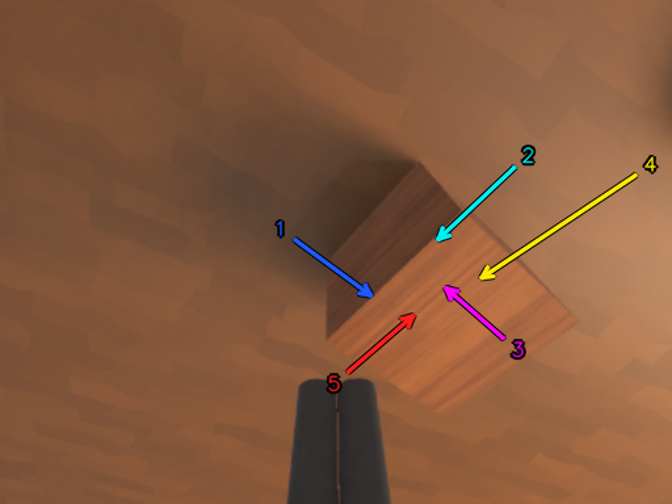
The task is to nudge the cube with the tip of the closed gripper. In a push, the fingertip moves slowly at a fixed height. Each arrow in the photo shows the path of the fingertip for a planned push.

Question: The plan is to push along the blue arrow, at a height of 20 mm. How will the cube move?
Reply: It slides, and turns counterclockwise by about 30° (seen from above).
